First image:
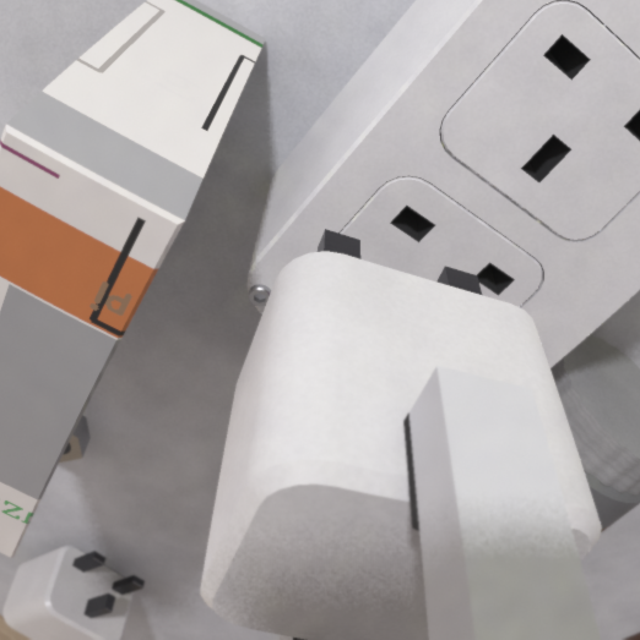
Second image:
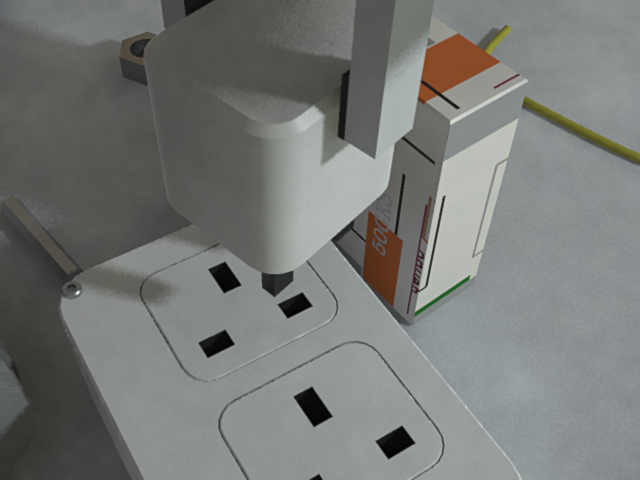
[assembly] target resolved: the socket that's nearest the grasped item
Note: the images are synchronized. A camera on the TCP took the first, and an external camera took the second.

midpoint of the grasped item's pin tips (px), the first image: [378, 302]
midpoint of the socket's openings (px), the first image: [424, 282]
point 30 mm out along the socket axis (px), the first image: [435, 385]
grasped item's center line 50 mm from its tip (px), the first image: [391, 533]
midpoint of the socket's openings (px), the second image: [238, 297]
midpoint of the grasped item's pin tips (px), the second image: [279, 236]
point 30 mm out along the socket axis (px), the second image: [230, 217]
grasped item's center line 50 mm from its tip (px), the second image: [279, 74]
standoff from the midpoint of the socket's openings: 16.3 mm
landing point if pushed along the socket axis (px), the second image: [281, 277]
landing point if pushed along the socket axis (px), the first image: [377, 252]
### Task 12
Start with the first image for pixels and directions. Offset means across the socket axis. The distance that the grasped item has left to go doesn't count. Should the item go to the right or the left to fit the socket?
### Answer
It should go to the right.
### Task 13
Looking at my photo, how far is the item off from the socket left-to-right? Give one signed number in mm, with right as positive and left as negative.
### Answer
-8.9 mm
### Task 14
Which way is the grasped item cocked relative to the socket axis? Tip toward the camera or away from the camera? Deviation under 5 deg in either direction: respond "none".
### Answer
none
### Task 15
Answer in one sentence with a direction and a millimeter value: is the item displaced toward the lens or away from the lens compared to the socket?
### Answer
It is displaced 8.5 mm toward the lens.
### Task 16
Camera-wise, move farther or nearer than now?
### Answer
Farther
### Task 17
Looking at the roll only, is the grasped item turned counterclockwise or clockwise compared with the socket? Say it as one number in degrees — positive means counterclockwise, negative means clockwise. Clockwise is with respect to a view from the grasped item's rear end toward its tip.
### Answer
17
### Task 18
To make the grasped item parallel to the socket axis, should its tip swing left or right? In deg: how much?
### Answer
right, 1 deg
